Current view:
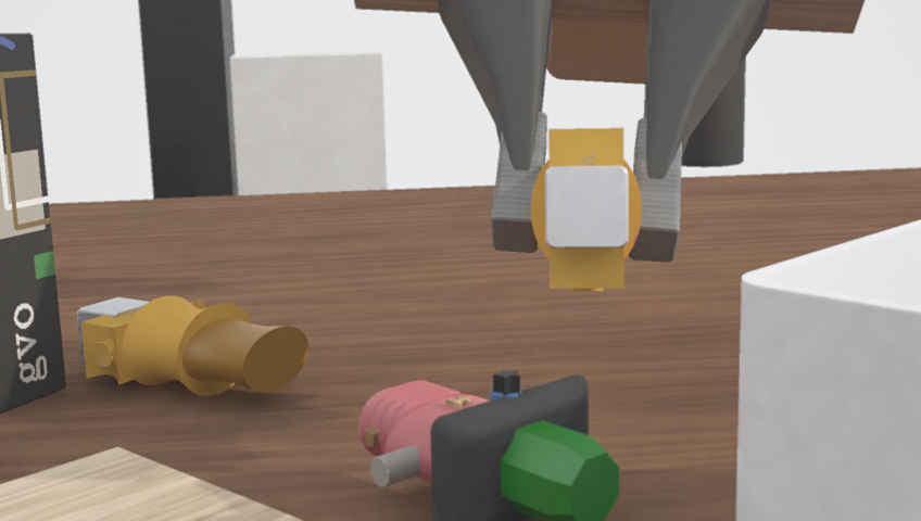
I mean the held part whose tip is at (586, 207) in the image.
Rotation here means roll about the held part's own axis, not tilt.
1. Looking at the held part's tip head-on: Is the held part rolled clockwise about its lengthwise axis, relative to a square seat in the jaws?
No
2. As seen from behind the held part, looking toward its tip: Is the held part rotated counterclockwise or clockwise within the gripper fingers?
Clockwise
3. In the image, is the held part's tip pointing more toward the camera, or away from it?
Toward
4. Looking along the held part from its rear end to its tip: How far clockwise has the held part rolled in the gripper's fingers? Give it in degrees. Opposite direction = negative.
+4
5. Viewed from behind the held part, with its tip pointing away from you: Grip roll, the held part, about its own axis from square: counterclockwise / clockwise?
Clockwise
